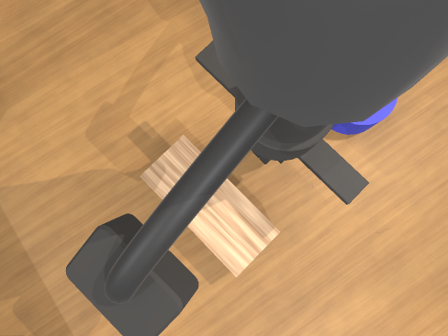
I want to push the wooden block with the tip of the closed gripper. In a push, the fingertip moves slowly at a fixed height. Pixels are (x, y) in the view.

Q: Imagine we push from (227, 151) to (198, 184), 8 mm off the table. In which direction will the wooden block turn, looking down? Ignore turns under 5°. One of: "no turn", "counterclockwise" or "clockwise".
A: counterclockwise
